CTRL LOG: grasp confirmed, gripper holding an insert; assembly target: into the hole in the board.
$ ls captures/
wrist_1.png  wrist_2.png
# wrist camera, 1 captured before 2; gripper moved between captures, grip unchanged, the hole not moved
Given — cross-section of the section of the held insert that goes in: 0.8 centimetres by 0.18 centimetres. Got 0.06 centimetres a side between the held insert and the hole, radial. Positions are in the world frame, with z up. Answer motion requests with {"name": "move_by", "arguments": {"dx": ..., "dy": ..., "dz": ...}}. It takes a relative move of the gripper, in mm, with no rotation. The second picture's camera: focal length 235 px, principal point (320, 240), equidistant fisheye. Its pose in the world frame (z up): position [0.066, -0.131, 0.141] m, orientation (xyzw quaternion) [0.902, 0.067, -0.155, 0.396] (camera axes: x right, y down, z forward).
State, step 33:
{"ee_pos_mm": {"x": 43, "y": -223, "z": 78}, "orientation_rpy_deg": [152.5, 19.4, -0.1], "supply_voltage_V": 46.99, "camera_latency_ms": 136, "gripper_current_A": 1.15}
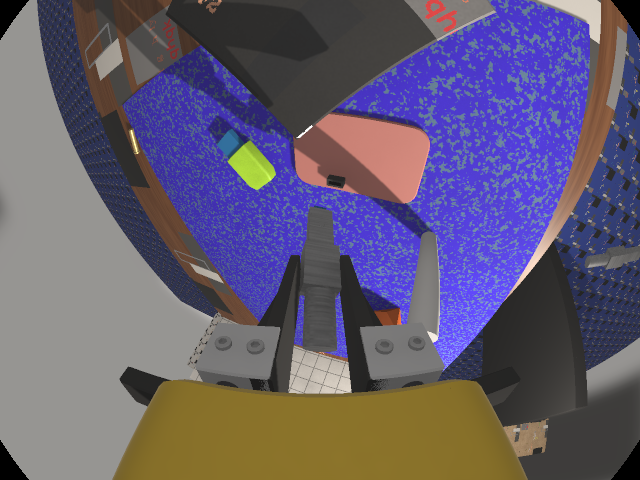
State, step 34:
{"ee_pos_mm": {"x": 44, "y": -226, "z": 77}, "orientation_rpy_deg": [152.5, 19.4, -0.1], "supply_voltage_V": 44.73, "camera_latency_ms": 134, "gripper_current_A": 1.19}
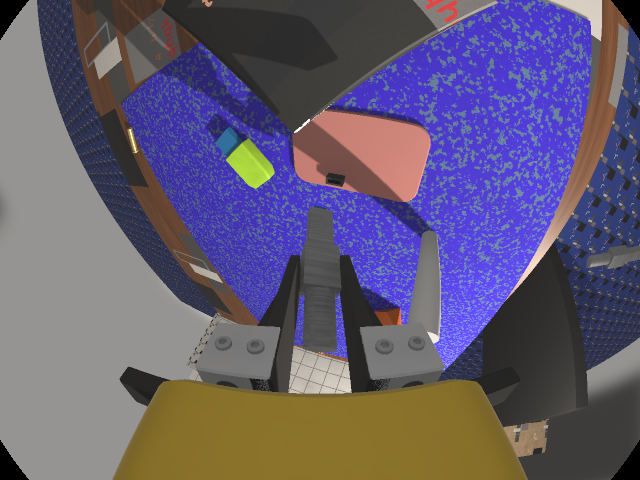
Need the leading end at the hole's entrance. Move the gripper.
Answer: {"name": "move_by", "arguments": {"dx": 2, "dy": 5, "dz": -24}}

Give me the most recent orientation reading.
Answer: [152.5, 19.4, -0.1]
